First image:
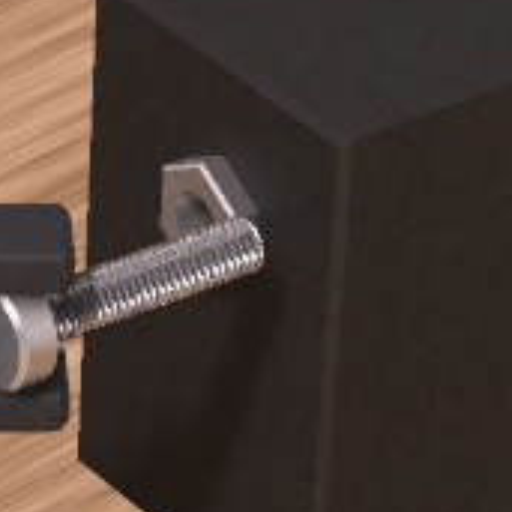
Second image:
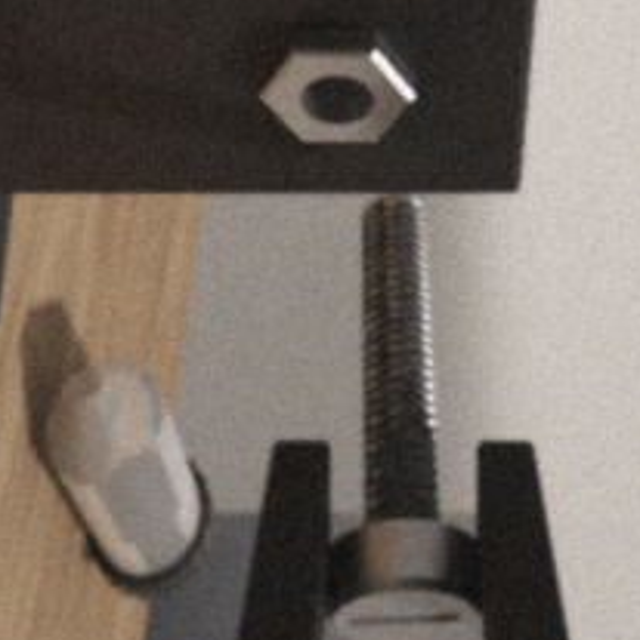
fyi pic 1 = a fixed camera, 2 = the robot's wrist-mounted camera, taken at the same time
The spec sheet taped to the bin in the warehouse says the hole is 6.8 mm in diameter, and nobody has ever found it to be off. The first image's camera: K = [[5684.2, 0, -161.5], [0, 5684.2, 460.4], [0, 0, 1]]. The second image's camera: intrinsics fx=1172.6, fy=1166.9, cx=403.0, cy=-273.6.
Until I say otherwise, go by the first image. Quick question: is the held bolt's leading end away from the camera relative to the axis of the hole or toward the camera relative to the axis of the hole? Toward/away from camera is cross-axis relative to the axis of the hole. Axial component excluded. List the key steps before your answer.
The first image: tip at [246, 243], hole at [196, 223]
The second image: tip at [392, 211], hole at [337, 100]
Let g be the gap along the axis, d the offset away from the first image's camera, and s the offset downward in the first image
s ≈ 3.6 mm
In the first image it looks -3.9 mm out along the axis: 0.85 g + 0.53 d = -3.9
In the second image it looks 9.7 mm out along the axis: 0.77 g - 0.47 d + 0.44 s = 9.7
Solving: g = 3.1 mm, d = -12.3 mm
Final answer: Toward
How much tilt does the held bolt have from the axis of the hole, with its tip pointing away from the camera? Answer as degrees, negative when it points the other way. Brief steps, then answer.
If it were straight, the held bolt would be seen about 57° from end-on
It's seen about 55° from end-on
Its rear end leans 57 - 55 = 2° toward the camera, so its tip points away from the camera
Final answer: 2
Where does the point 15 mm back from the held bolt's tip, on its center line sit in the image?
[127, 286]
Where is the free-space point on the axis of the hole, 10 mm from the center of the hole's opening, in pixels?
[116, 253]
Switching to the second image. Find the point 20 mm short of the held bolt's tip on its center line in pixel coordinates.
[399, 438]
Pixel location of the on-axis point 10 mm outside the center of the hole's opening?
[331, 197]
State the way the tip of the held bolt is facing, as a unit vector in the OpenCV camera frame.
[-0.03, -0.56, 0.82]
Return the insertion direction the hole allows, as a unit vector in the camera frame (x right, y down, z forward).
[0.00, -0.54, 0.84]
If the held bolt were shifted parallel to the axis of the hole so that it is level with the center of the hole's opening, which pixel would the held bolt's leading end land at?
[392, 182]
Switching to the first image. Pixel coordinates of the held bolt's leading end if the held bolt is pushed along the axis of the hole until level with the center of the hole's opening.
[271, 234]
